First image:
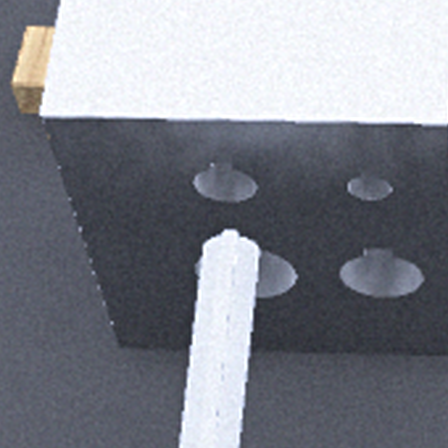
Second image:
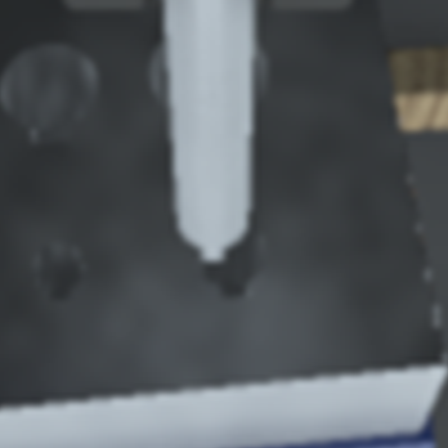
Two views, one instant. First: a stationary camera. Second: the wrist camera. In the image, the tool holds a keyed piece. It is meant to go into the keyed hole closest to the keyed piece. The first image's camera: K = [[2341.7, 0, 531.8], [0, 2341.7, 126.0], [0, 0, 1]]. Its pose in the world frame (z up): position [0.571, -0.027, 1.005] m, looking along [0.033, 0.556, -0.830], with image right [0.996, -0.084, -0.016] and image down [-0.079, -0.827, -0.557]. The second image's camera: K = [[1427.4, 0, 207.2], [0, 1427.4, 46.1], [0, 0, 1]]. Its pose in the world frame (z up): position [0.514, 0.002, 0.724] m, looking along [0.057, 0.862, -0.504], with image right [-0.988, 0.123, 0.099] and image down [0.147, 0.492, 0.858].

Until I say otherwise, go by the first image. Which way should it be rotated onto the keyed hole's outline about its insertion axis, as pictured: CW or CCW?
CCW

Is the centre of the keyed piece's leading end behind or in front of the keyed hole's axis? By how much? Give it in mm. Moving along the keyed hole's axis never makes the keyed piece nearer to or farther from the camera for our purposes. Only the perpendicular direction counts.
In front, 0.5 mm

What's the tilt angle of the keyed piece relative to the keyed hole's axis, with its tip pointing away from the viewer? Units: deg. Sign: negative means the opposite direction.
-2

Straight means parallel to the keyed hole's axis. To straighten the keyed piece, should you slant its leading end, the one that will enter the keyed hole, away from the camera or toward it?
away

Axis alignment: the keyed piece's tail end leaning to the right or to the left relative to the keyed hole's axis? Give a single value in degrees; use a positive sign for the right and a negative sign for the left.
+1
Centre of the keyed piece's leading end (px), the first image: (231, 246)
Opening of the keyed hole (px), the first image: (225, 185)
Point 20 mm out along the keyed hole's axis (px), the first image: (213, 278)
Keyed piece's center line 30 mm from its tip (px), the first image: (214, 397)
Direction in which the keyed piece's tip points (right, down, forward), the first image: [0.03, -0.85, 0.52]
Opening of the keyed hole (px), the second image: (229, 251)
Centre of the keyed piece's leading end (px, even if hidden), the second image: (212, 219)
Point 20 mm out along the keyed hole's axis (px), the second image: (231, 198)
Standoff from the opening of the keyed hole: 13.2 mm
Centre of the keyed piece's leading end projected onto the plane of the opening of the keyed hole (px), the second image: (212, 253)
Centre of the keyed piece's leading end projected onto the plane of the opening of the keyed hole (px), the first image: (239, 185)

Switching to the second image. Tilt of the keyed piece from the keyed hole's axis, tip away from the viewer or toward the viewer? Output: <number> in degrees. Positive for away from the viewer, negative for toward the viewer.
-2
